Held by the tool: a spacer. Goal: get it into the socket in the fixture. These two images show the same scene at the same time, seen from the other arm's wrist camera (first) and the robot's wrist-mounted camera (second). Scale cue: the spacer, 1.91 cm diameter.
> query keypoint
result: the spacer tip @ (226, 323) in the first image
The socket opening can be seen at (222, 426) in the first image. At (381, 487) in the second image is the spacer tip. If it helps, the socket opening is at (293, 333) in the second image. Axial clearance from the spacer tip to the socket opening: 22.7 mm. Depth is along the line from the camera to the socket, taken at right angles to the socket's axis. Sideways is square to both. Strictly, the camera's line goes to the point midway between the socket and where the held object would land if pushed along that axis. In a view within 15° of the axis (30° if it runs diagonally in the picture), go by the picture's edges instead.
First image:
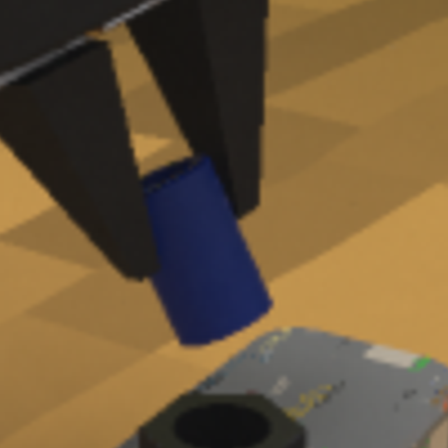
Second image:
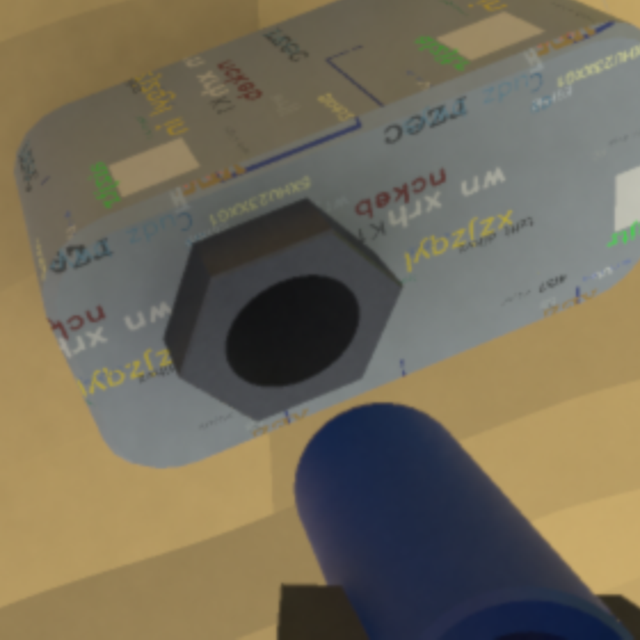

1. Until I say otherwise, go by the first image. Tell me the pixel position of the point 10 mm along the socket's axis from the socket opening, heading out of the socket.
(222, 381)
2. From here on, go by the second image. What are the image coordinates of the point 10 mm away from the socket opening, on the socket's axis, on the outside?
(328, 389)
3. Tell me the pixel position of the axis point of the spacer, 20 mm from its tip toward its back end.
(466, 622)
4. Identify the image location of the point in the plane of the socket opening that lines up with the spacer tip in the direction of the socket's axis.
(291, 340)
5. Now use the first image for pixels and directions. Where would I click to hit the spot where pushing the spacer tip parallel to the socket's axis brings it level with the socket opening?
(226, 429)
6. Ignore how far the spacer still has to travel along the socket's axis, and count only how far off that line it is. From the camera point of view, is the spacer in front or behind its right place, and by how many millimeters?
In front, 1.0 mm
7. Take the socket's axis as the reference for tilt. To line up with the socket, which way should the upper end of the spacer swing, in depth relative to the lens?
Toward the lens
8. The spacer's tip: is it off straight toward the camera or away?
Toward, by 9°.
